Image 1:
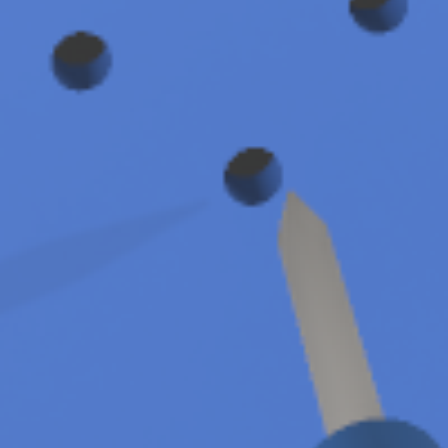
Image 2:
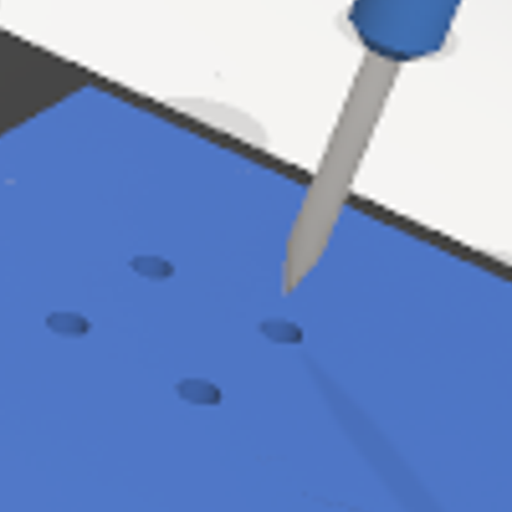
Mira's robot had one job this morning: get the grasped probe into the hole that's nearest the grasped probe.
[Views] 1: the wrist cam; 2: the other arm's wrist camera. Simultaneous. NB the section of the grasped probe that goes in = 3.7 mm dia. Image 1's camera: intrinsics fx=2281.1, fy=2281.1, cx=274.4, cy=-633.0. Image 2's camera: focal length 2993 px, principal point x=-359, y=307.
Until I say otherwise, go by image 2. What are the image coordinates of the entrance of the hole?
x=281, y=331
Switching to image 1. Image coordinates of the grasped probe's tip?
x=290, y=193
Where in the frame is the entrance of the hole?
x=253, y=176
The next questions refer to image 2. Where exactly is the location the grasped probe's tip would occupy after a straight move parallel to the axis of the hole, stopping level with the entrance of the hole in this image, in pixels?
x=279, y=318
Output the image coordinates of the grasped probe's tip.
x=285, y=293
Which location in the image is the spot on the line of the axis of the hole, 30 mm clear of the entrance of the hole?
x=345, y=78
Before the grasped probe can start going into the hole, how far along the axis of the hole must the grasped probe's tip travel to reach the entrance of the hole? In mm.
3.1 mm
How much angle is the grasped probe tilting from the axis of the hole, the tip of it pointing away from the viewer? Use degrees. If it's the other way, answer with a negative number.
-3
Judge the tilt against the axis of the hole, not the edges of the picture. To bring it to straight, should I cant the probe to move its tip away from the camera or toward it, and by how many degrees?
Tip away from the camera, 3°
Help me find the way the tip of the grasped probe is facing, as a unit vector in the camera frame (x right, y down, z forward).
[-0.22, 0.82, 0.53]
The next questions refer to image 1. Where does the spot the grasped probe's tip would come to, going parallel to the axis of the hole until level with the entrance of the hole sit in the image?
x=285, y=175
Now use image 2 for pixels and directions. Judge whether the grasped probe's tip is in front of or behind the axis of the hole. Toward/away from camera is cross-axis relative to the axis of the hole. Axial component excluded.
behind
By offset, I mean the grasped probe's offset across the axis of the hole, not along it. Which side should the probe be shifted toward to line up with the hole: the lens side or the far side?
the lens side
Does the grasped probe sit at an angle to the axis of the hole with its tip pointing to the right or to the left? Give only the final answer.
left
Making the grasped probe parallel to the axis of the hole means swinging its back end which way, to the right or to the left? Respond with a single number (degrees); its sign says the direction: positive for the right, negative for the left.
-7
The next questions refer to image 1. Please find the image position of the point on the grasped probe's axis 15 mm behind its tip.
x=325, y=319
